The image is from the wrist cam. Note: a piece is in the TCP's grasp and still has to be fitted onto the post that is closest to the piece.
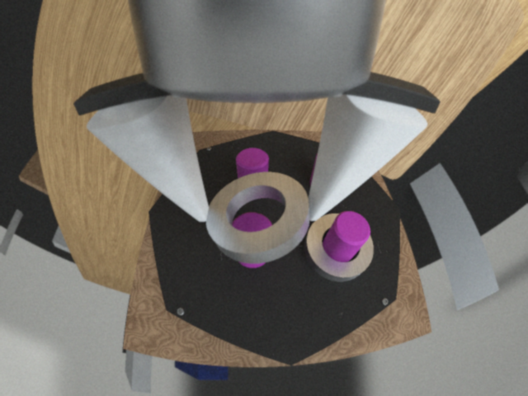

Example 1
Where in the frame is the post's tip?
(251, 228)
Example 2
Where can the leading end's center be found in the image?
(259, 219)
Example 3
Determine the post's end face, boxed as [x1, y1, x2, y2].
[232, 213, 270, 245]
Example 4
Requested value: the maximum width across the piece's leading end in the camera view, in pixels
99 px
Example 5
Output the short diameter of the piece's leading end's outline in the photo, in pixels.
76 px
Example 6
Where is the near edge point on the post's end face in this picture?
(251, 245)
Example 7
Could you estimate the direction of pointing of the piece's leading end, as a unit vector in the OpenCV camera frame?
[0.21, 0.66, 0.72]
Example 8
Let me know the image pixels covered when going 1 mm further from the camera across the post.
1.5
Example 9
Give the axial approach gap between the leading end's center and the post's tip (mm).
14.7 mm
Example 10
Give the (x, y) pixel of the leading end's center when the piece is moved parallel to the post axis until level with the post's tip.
(259, 232)
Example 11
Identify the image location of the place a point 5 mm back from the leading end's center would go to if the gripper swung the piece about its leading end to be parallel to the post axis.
(259, 213)
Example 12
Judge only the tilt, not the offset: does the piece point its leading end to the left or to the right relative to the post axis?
Right
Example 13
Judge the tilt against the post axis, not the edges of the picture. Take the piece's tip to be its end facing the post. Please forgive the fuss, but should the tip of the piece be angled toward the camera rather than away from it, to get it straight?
No
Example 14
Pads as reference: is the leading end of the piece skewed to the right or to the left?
Right
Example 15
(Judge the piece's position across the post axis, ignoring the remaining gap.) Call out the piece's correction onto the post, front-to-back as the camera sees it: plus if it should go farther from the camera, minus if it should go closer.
+3.0 mm
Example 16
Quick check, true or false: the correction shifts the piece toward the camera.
False
